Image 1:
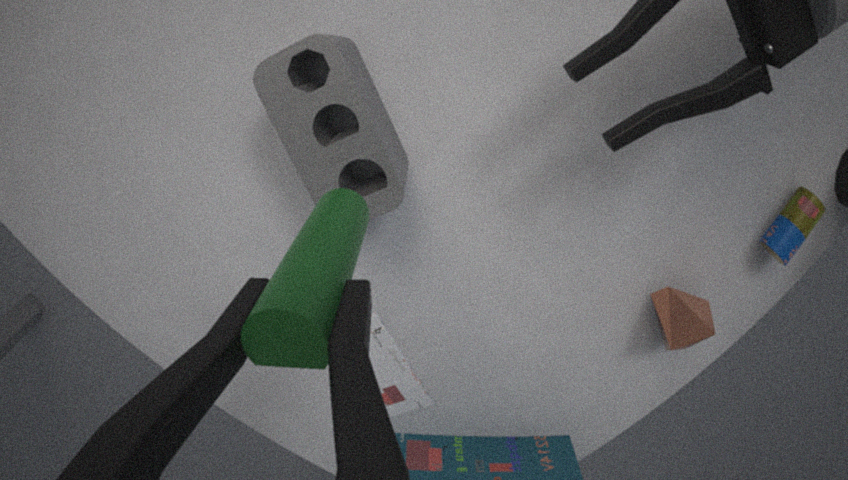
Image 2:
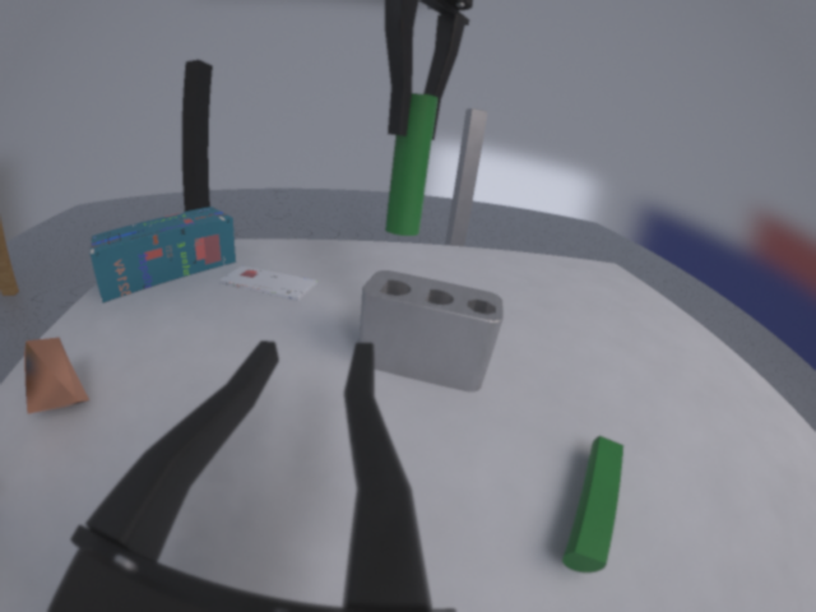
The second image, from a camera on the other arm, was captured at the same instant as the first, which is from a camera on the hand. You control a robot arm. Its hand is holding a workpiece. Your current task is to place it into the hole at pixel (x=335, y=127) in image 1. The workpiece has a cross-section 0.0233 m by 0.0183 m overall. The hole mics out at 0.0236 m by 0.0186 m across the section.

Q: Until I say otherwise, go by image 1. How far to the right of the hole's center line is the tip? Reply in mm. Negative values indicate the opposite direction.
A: 8.9
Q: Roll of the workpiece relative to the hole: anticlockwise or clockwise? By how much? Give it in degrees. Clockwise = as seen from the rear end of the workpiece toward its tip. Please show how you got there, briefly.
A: Across its tip, its midline runs from [316, 214] to [369, 213]
Matched to the hole, that would run from [319, 224] to [366, 203]
So it's rolled about 23° clockwise
Final answer: 23° clockwise
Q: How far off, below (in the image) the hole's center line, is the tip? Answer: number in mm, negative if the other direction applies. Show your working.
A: Tip at [342, 214], hole at [335, 127]
Gap along the axis ≈ 40.7 mm
Pushed straight in, it lands at [356, 184]
Its miss has a component of 58.1 px toward the bottom of the picture
Scale that way ≈ 1.93 px/mm
Offset = 58.1 / 1.93 = 30.1 mm
Final answer: 30.1
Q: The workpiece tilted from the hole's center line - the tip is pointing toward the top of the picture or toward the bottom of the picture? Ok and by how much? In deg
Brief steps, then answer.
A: Tip at [342, 214]
50 mm back along its center line: [317, 270]
If it were straight, that would be at [317, 270]
The difference has a component of 0.0 px toward the top of the picture
At about 2.73 px/mm, that's 0.0 / 2.73 = 0.0 mm
Its rear end leans asin(0.0 / 50) = 0° that way
Final answer: 0°
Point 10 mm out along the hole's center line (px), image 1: [331, 131]
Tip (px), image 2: [401, 230]
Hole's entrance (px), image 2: [437, 296]
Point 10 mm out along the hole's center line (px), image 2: [439, 283]
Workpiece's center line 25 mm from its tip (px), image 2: [406, 194]
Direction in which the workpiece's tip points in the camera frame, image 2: [-0.12, 0.86, 0.49]
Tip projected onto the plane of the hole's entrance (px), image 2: [395, 285]
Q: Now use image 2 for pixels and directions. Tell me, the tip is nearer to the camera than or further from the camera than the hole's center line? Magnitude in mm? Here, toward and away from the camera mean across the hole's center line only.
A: 8.2 mm further
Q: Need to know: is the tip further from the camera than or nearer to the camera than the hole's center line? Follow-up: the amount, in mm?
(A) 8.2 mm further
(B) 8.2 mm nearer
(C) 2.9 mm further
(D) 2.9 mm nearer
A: A
